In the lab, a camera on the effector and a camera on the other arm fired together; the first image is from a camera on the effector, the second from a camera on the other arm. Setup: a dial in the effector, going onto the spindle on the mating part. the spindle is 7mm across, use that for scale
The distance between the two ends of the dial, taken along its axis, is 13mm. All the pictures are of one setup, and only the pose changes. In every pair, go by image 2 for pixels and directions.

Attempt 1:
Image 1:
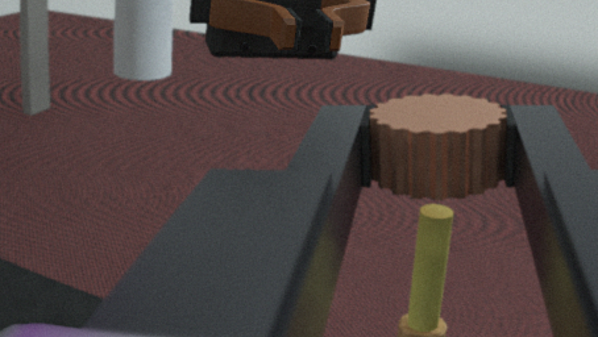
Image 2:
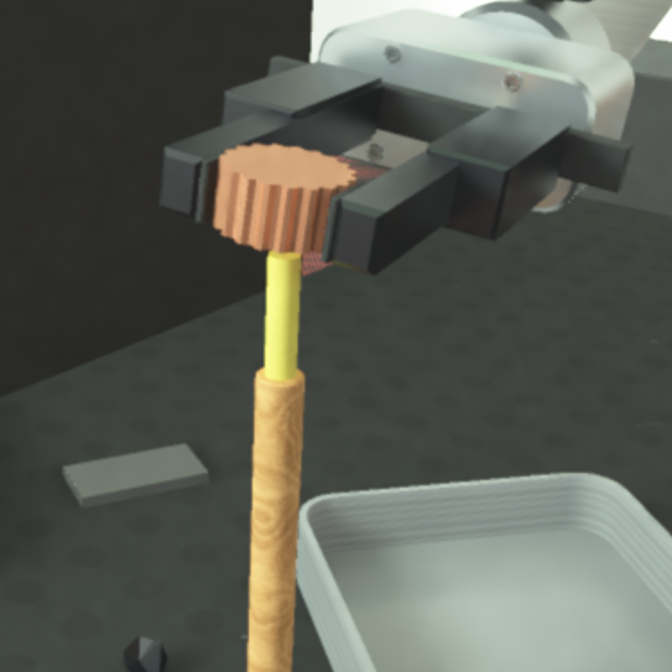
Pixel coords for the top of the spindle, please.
(284, 254)
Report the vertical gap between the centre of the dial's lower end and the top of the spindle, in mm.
7 mm

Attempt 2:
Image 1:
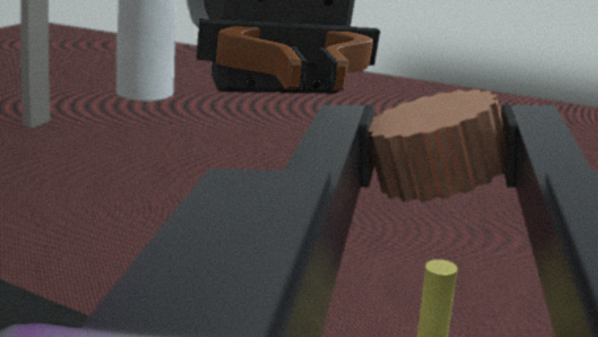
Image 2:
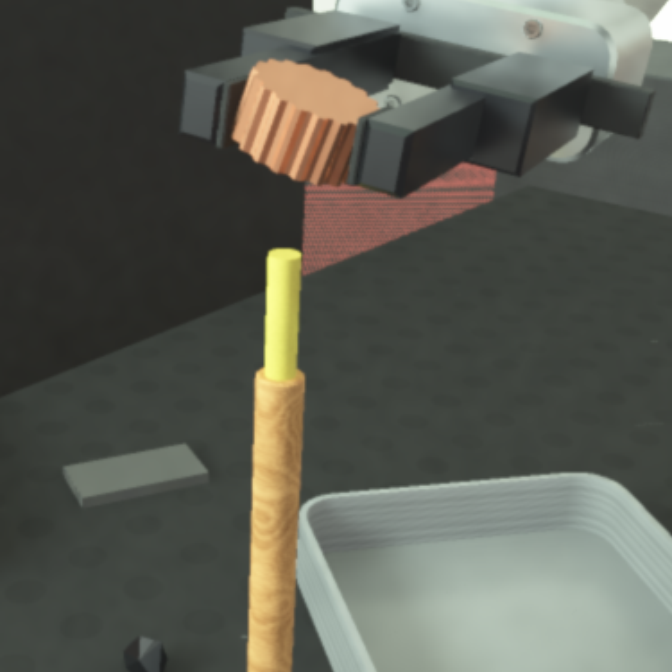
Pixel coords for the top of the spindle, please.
(284, 254)
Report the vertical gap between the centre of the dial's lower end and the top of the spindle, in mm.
22 mm
